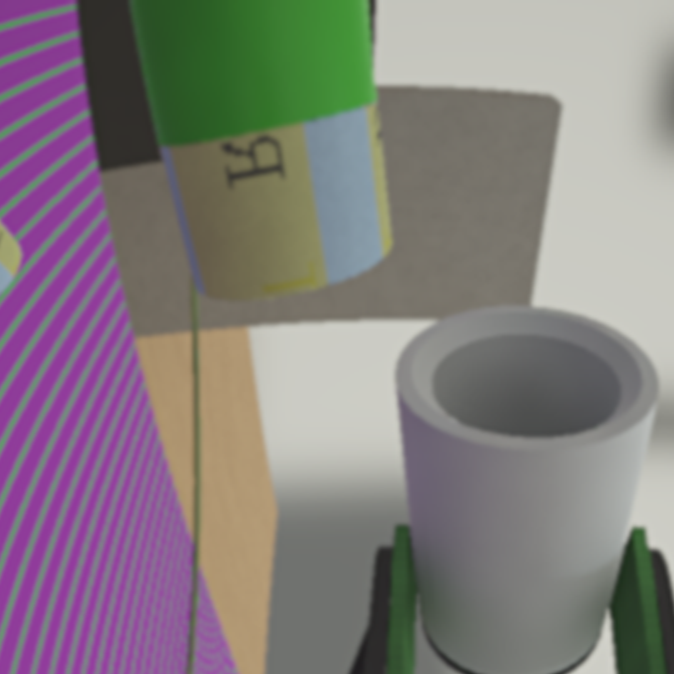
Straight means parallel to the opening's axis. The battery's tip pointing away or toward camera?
toward
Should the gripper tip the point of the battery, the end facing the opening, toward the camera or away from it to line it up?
Away from it
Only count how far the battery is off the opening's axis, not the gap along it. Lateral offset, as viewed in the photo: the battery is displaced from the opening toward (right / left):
Left
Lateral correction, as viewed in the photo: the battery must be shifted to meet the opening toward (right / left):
Right
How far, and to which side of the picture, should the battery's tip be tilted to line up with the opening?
2° to the left
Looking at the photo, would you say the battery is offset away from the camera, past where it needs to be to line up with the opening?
Yes
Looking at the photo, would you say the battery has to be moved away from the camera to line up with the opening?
No
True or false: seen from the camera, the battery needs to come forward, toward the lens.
True
